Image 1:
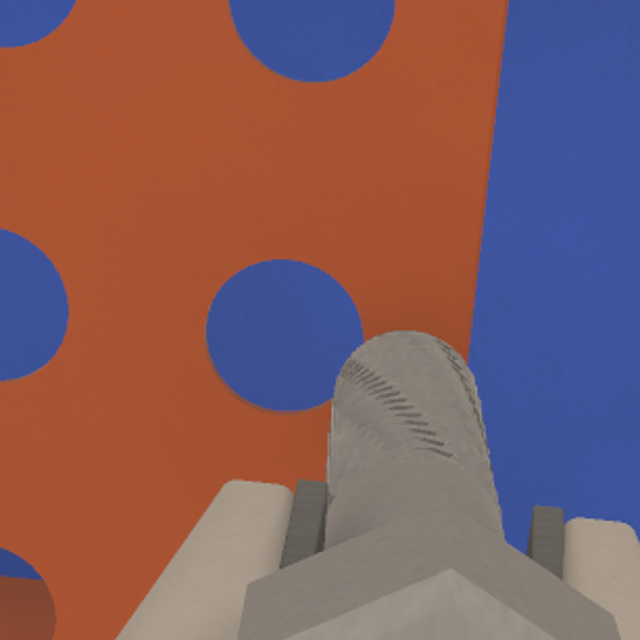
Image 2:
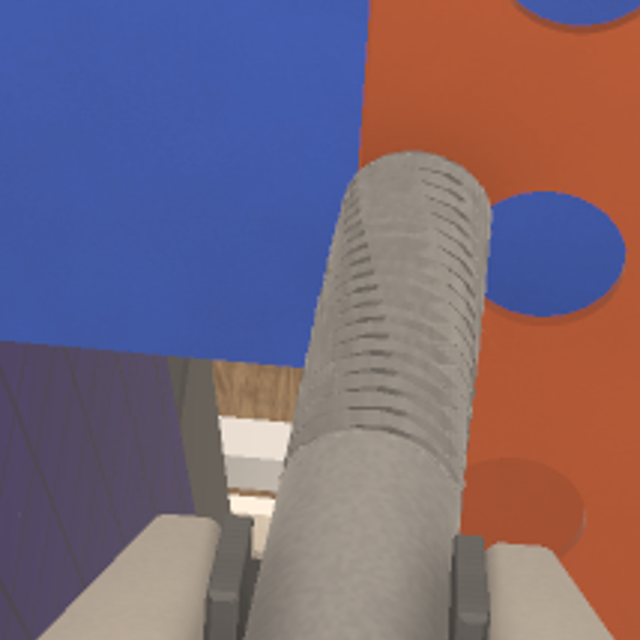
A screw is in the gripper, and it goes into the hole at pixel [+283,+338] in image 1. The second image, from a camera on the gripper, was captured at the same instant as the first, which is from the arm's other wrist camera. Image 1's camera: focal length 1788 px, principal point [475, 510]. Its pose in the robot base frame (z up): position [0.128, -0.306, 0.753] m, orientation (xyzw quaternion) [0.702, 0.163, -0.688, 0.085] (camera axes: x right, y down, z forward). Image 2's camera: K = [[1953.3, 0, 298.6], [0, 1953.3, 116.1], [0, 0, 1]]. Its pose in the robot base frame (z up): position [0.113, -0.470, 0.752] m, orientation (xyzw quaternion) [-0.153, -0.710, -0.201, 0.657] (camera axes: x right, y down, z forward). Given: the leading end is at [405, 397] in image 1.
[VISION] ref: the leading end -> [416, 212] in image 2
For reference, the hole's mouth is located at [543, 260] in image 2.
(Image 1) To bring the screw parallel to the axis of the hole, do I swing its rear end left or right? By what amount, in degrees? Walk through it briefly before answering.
Leading end at [405, 397]
50 mm back along its center line: [413, 559]
If it were straight, that would be at [385, 552]
The difference has a component of 28.5 px right
At about 12.05 px/mm, that's 28.5 / 12.05 = 2.4 mm
Its rear end leans asin(2.4 / 50) = 3° that way, so its leading end points left
Answer: Left, 3°

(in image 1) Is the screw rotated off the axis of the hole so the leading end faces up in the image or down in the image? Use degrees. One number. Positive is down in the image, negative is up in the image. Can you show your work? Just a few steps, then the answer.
Leading end at [405, 397]
50 mm back along its center line: [413, 559]
If it were straight, that would be at [385, 552]
The difference has a component of 8.0 px down in the image
At about 11.38 px/mm, that's 8.0 / 11.38 = 0.7 mm
Its rear end leans asin(0.7 / 50) = 1° that way, so its leading end points up in the image
Answer: -1

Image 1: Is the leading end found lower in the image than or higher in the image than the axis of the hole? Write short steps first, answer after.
Leading end at [405, 397], hole at [283, 338]
Gap along the axis ≈ 0.5 mm
Pushed straight in, it lands at [405, 396]
Its miss has a component of 58.2 px down in the image
Scale that way ≈ 8.96 px/mm
Offset = 58.2 / 8.96 = 6.5 mm
Answer: Lower
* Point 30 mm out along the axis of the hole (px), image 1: [252, 411]
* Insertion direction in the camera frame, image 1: [0.00, -0.31, 0.95]
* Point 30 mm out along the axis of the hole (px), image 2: [548, 447]
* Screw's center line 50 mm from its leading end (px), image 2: [362, 541]
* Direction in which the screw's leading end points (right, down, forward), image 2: [0.14, -0.50, 0.86]
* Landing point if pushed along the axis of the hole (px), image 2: [416, 209]

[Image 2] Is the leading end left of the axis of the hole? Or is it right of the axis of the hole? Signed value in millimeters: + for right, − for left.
-13.3
